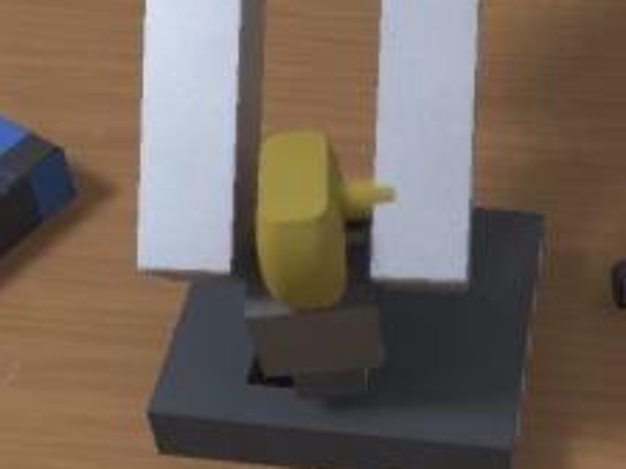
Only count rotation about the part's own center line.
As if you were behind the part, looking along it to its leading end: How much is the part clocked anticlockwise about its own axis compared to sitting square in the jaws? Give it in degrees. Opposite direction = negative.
7
